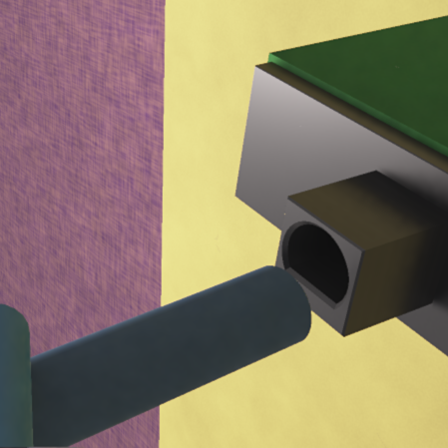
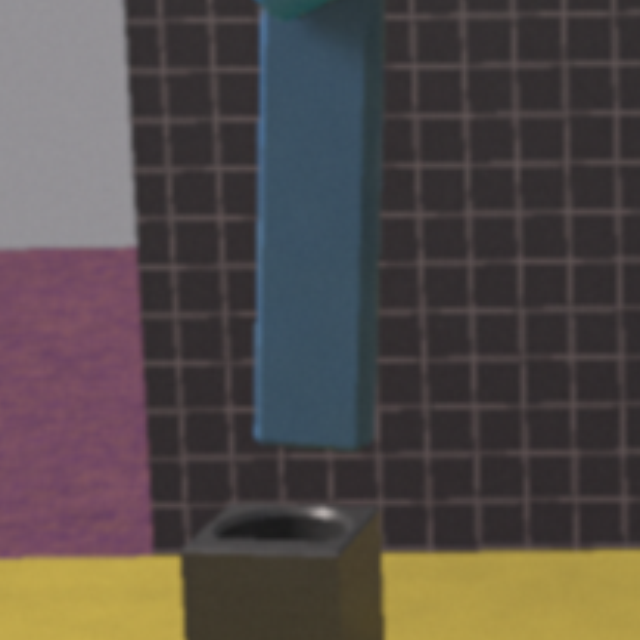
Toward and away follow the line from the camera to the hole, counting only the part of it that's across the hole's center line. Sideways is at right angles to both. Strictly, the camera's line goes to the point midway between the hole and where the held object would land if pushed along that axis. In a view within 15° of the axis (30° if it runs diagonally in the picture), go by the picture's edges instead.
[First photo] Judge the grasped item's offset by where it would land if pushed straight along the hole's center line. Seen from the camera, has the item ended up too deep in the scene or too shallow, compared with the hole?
Too shallow
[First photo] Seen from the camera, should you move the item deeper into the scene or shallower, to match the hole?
Deeper
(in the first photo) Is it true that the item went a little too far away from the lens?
No
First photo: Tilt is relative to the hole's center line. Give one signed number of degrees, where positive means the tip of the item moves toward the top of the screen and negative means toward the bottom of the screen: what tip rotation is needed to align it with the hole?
-3
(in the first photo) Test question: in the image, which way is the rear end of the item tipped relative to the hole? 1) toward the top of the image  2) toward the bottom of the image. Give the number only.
2
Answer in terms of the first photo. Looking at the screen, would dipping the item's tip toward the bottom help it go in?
Yes
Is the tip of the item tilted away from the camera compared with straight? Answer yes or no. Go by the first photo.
yes
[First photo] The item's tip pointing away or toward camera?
away
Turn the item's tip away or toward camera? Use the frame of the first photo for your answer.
toward
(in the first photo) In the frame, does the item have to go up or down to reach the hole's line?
It has to go up in the frame.
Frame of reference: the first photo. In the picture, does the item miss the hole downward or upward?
It misses downward in the picture.
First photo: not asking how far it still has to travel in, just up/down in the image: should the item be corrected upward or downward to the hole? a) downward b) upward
b
